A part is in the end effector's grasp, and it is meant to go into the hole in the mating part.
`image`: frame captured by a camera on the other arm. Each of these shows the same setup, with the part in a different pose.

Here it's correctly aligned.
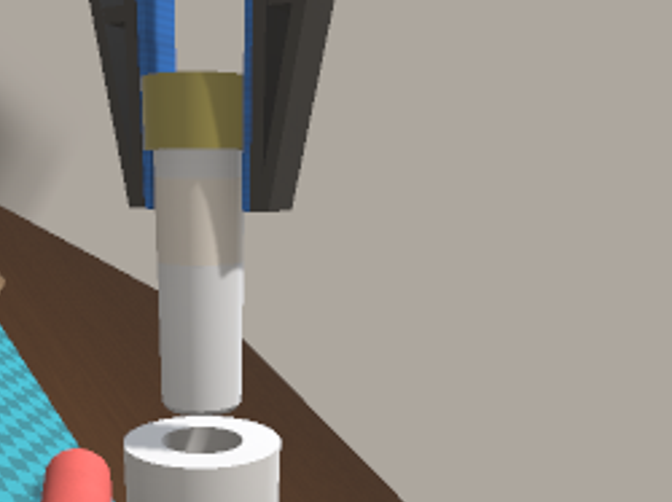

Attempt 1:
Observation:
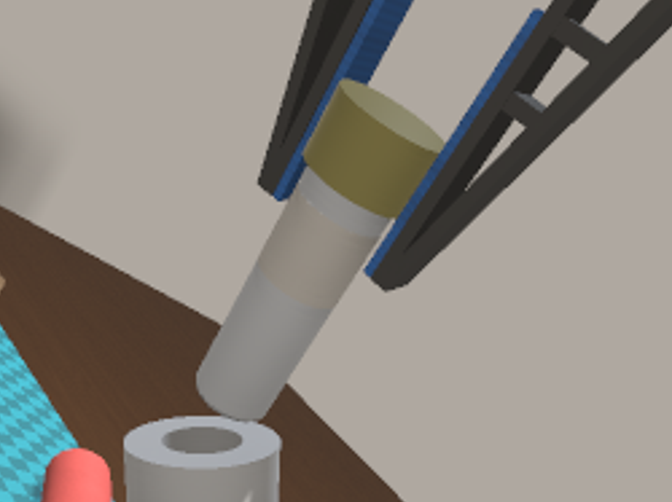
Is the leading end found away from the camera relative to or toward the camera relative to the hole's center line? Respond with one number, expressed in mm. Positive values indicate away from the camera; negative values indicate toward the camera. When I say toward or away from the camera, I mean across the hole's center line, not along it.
-1
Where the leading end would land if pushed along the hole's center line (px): (229, 441)
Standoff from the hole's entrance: 8 mm

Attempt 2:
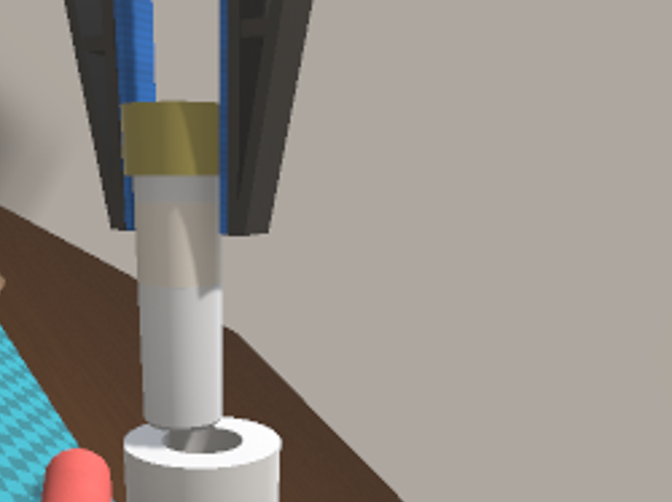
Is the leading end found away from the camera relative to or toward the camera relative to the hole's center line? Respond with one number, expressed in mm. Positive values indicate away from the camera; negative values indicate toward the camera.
2
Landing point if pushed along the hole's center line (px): (183, 436)
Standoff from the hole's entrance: 3 mm

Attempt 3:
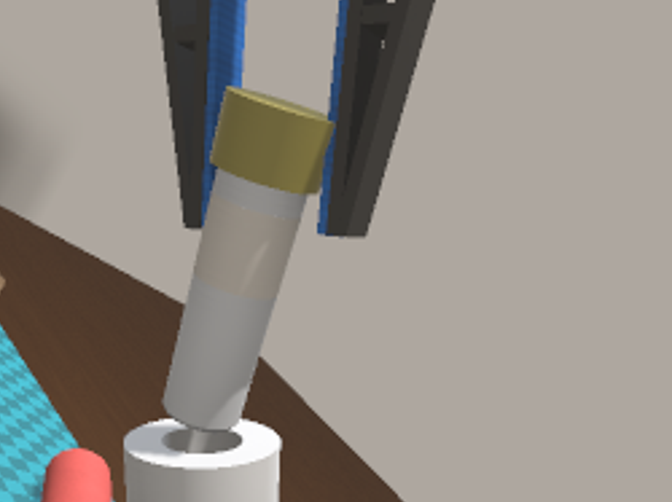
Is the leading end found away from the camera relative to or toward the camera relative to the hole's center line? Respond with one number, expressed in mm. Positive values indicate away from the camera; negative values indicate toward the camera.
0
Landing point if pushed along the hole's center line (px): (200, 439)
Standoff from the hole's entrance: 5 mm

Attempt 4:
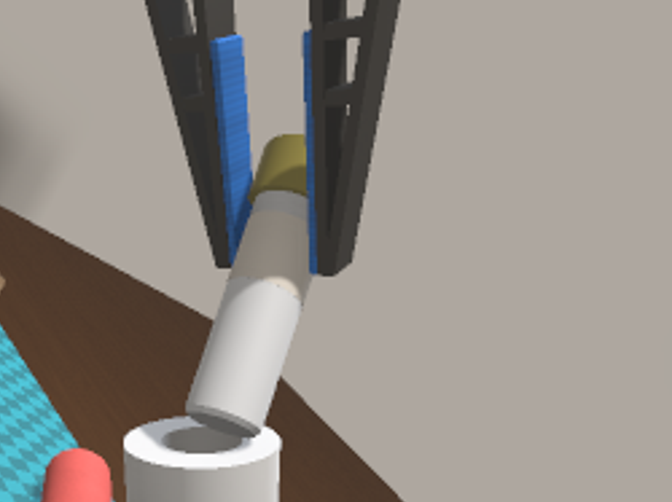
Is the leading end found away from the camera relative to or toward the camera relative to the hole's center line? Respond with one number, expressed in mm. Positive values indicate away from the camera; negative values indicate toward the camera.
-3
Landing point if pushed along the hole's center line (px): (221, 445)
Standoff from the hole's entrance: 4 mm

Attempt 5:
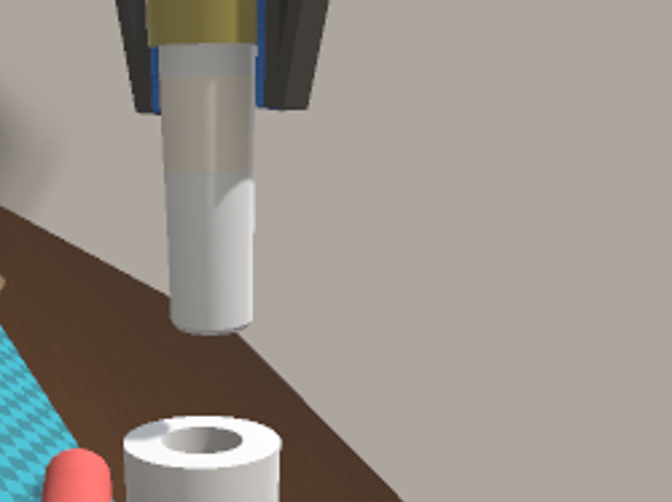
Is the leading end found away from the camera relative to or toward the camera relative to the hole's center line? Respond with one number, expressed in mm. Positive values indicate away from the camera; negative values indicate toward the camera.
3
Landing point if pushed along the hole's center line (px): (212, 434)
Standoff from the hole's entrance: 20 mm

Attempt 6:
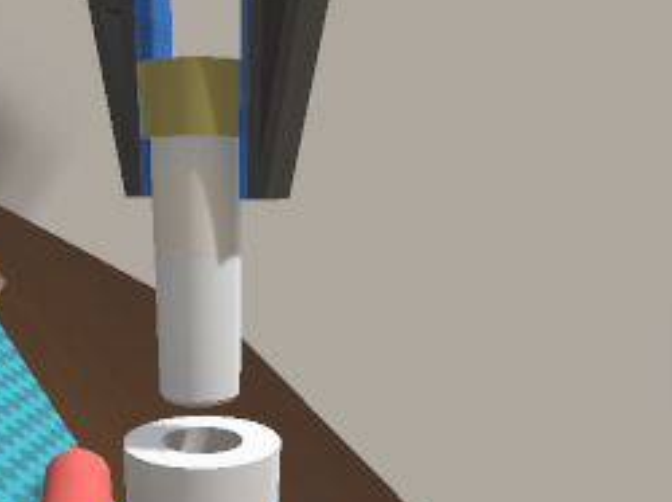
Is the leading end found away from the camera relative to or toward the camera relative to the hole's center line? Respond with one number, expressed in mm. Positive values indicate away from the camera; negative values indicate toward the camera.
0
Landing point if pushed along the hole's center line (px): (200, 440)
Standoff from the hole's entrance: 8 mm

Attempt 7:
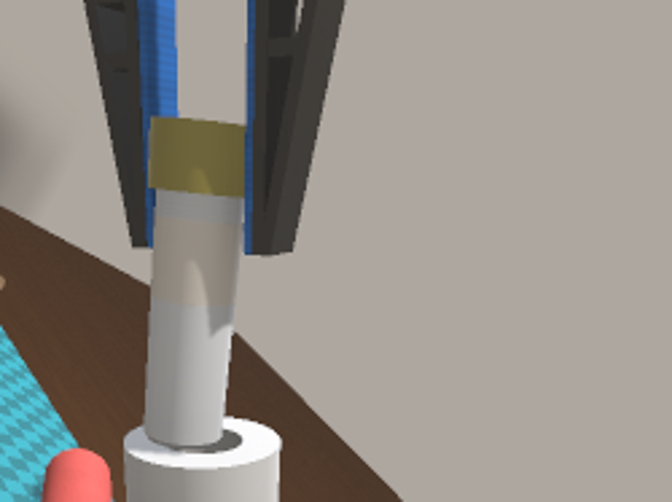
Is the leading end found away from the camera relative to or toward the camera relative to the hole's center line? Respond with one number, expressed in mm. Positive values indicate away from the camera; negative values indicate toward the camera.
-1
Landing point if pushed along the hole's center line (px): (182, 441)
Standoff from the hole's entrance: 1 mm
